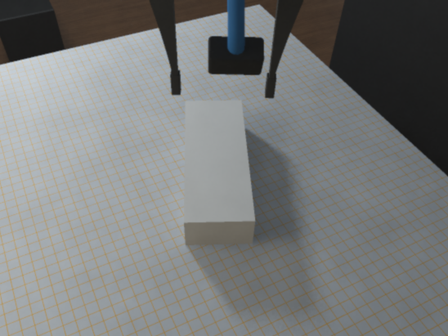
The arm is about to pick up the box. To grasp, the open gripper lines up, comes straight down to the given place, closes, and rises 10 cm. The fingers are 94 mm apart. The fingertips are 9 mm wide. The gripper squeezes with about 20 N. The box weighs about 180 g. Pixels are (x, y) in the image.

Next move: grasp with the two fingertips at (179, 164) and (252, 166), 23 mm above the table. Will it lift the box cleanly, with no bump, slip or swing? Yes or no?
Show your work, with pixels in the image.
Way in: clear.
The fingers overlap it by 21 mm from their tips.
Width at the pads: 78 mm
Once gripped, the pads press on it head-on.
Weight: about 180 g
Center of mass: (216, 166), 1 mm horizontally from the middle of where it's gripped
The pads can hold that.
Answer: Yes
